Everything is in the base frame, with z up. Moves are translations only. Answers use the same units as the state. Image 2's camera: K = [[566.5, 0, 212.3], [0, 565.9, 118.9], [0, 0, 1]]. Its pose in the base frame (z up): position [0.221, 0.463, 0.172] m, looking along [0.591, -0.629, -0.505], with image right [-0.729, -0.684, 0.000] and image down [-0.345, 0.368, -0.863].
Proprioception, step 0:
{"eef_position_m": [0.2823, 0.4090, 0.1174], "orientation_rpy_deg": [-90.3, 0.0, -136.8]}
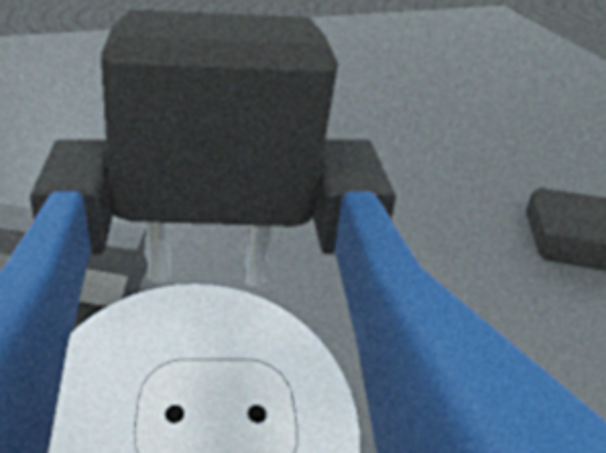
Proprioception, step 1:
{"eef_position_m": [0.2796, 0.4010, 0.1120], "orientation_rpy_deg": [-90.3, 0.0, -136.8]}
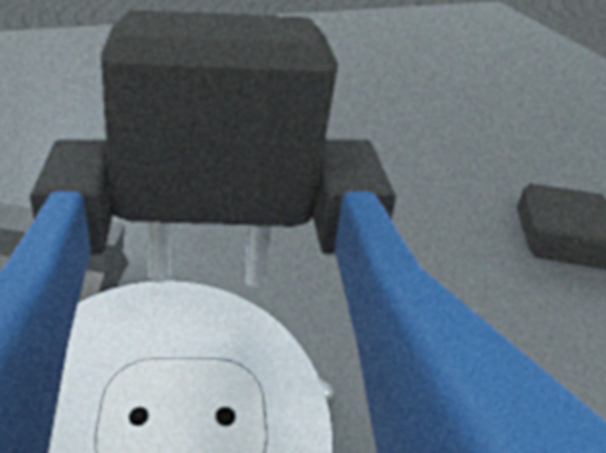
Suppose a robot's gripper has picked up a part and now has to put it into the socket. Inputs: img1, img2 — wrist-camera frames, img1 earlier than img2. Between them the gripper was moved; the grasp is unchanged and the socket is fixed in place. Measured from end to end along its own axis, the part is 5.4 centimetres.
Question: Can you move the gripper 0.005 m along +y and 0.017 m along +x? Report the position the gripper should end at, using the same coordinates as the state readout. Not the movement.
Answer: [0.2966, 0.4060, 0.1120]

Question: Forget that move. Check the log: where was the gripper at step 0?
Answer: [0.2823, 0.4090, 0.1174]

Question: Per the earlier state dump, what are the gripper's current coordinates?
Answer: [0.2796, 0.4010, 0.1120]
